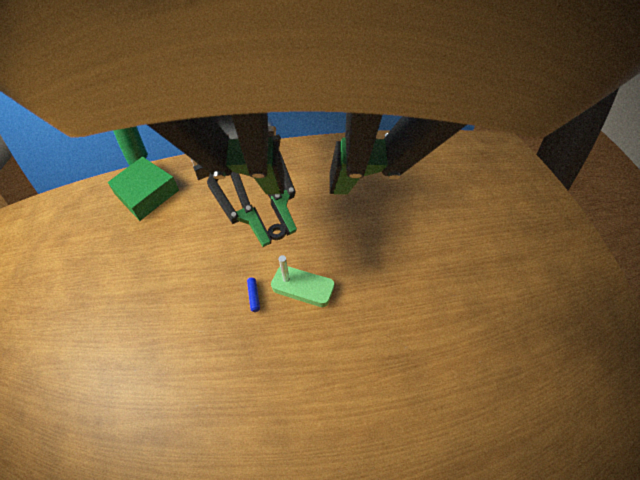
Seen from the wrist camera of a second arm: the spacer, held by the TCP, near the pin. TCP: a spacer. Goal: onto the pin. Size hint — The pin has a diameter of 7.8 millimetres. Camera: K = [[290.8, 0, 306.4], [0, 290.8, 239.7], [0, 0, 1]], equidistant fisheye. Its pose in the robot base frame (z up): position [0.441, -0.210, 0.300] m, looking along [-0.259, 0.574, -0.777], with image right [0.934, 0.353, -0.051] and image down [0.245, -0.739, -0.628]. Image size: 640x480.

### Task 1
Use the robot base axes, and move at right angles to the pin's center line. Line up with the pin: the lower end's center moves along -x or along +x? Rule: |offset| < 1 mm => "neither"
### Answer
neither
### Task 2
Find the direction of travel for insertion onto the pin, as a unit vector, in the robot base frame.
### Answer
[0.00, 0.00, -1.00]
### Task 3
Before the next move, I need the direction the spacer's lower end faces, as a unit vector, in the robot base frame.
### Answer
[0.00, 0.00, -1.00]
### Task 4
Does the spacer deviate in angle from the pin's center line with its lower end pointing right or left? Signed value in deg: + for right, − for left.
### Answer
0.0
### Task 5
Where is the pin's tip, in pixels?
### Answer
(282, 258)
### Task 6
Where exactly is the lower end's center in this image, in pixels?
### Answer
(277, 233)
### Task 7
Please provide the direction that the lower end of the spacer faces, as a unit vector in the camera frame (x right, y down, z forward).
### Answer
[0.05, 0.63, 0.78]
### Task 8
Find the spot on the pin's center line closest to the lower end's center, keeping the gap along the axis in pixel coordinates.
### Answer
(277, 233)
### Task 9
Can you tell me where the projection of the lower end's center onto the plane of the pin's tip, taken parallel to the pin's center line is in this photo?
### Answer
(282, 258)
